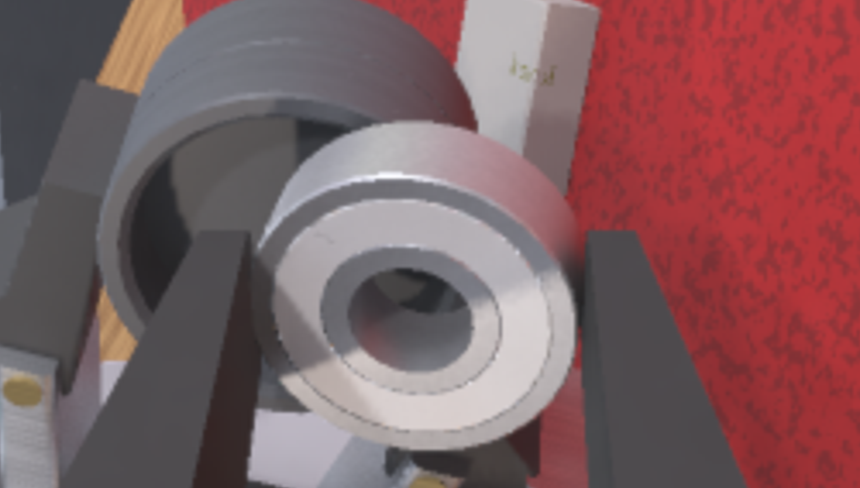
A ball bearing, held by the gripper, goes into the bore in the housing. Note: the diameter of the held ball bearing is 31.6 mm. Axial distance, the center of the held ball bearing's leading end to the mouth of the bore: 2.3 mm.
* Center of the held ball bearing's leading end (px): (428, 264)
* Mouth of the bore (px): (288, 264)
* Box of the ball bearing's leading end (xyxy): [271, 122, 588, 391]
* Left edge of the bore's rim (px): (127, 247)
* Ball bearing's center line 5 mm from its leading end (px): (419, 292)
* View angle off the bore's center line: 33.5°
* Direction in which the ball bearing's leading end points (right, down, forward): [0.14, -0.58, 0.80]
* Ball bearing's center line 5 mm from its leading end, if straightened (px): (426, 292)
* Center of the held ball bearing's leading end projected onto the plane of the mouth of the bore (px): (428, 251)
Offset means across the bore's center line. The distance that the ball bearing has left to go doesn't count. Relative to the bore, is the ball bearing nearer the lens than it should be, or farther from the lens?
Nearer
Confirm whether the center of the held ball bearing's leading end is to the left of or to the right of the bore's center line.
Right
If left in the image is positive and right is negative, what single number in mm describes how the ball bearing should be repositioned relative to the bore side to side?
+13.7 mm
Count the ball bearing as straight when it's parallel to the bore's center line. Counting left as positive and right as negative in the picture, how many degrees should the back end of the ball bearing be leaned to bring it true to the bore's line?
-7.9°
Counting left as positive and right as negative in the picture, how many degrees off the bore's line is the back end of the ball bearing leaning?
7.9°
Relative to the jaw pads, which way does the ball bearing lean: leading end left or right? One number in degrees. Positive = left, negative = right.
-8.1
